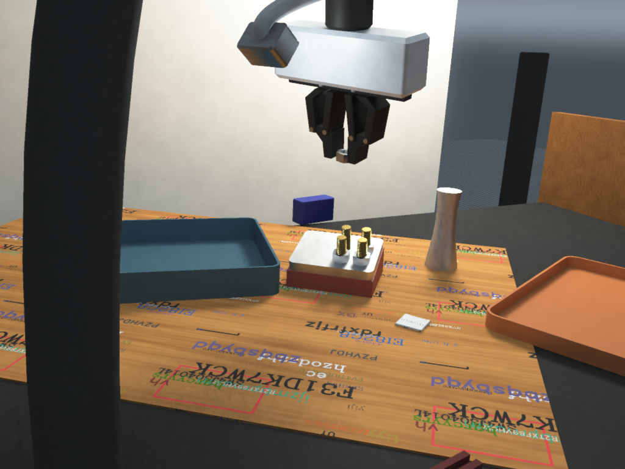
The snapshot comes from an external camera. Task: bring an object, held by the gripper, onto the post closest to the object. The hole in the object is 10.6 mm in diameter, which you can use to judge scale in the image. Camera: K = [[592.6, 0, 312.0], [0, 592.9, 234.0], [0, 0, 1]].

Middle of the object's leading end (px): (345,160)
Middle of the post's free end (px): (346,226)
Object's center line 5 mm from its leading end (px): (345,155)
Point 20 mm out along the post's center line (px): (346,209)
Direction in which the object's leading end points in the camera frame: [-0.05, 0.89, 0.46]
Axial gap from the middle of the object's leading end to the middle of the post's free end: 73 mm
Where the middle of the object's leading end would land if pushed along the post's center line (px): (343,228)

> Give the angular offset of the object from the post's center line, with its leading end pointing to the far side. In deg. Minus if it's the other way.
-1

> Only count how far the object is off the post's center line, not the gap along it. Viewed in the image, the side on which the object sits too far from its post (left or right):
Left

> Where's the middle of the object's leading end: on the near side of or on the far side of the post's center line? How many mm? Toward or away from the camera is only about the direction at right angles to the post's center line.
Unclear from this view: somewhere between 6 mm to the near side and 4 mm to the far side. A closer look or another angle would help.

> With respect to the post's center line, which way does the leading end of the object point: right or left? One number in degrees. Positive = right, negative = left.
-3
